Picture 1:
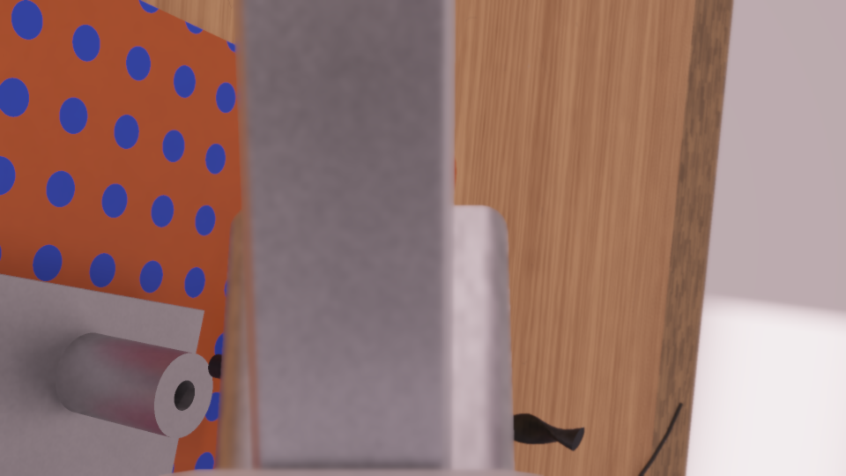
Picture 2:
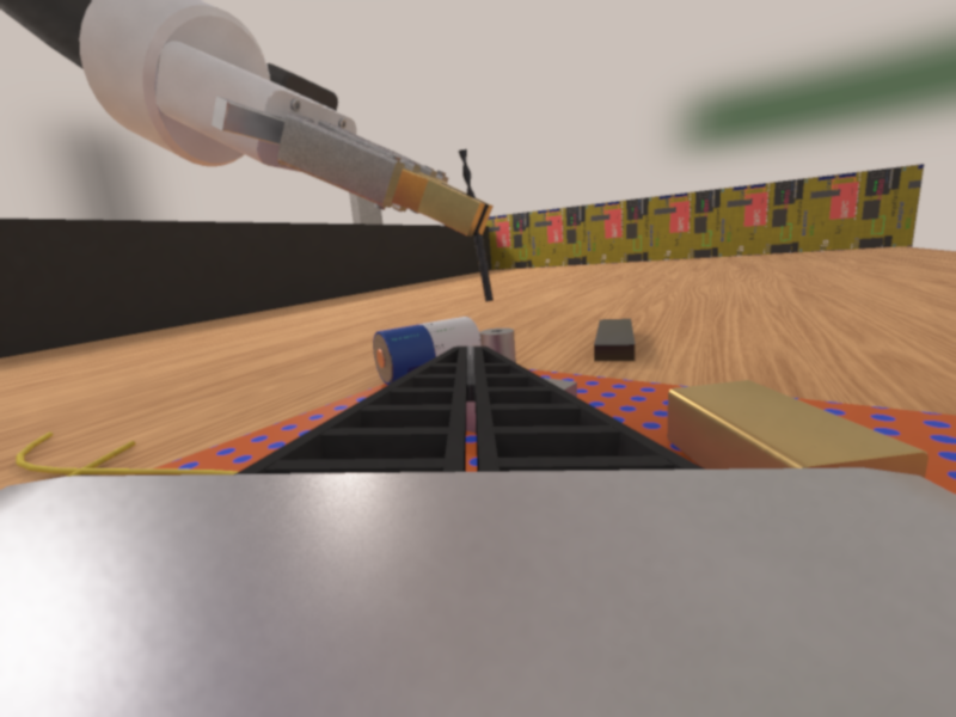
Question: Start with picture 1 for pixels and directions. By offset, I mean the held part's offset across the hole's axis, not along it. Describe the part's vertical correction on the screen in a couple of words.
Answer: Move it down
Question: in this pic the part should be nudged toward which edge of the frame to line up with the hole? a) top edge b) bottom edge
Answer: b
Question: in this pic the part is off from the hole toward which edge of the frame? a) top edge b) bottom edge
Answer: a
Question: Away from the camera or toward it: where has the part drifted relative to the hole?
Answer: Toward it
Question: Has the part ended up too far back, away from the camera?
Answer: No
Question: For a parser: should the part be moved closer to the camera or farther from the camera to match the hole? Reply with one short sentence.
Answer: It should be moved farther from the camera.
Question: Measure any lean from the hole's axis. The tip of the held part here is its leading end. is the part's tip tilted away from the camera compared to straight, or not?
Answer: yes
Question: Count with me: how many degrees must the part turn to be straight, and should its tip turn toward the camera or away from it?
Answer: 8 degrees, toward the camera.
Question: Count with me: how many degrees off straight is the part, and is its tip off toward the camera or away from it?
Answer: 8 degrees, away from the camera.
